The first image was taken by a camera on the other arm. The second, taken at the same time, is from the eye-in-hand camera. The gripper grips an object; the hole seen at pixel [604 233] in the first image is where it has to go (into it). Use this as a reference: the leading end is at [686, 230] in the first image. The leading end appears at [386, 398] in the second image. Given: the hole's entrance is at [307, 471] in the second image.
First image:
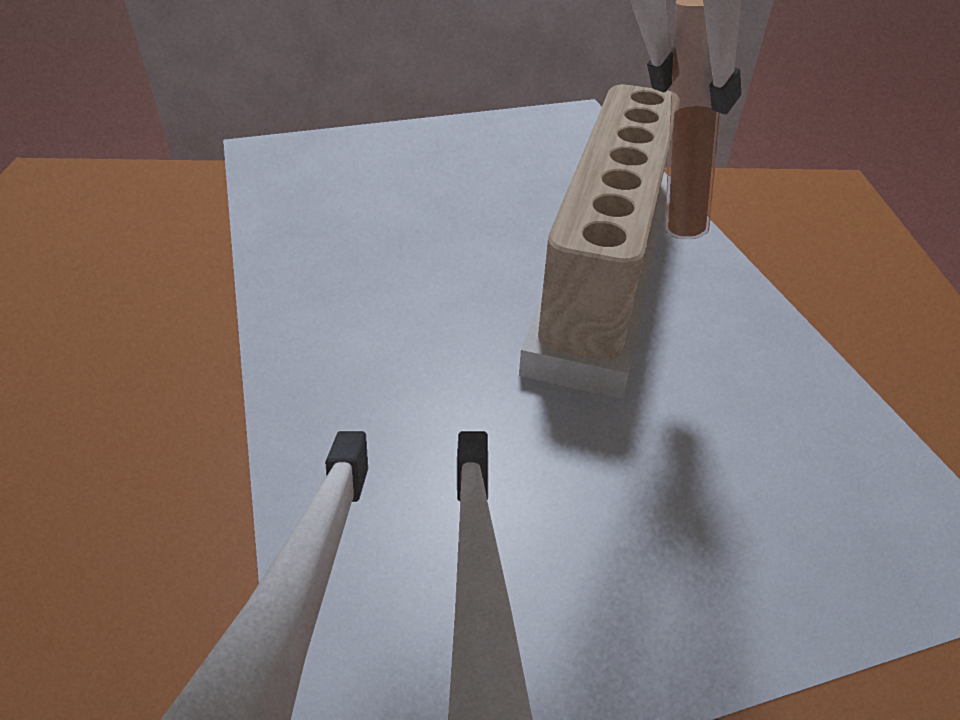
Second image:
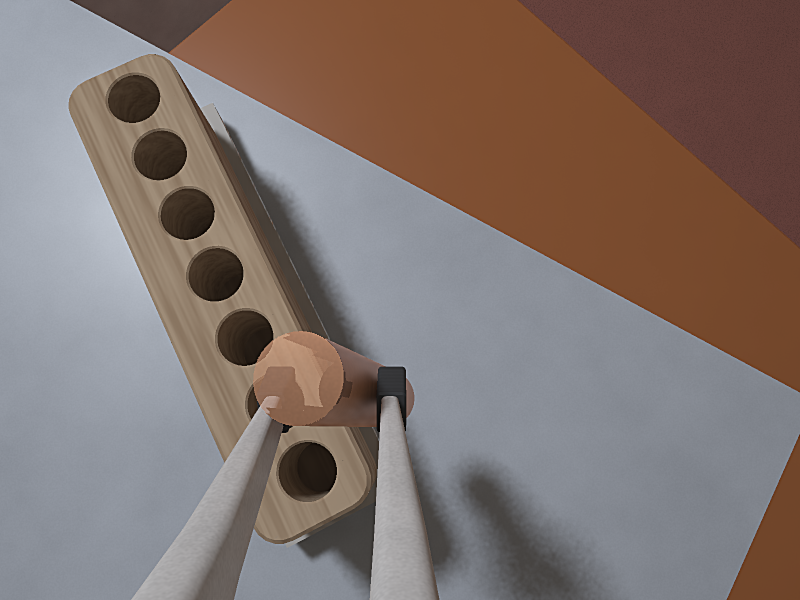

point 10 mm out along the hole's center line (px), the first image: [607, 215]
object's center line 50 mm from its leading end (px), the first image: [694, 125]
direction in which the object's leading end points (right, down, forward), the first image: [0.11, 0.79, 0.60]
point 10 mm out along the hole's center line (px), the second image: [303, 473]
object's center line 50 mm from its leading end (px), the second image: [353, 390]
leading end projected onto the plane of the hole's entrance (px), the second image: [387, 398]
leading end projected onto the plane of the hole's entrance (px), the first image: [685, 236]
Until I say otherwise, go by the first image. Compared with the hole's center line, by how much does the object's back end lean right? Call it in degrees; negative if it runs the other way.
-9
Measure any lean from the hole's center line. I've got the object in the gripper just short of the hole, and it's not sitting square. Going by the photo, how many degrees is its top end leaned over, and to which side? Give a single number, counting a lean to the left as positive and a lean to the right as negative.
9°
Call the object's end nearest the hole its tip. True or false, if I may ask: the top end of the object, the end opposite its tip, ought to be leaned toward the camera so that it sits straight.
True
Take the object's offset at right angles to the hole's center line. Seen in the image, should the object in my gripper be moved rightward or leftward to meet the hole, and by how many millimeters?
Leftward, 37.0 mm
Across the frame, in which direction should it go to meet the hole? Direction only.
left
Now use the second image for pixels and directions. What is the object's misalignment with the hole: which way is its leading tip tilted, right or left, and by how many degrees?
Right, 10 degrees
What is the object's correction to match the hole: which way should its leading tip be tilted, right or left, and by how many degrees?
Left, 10 degrees
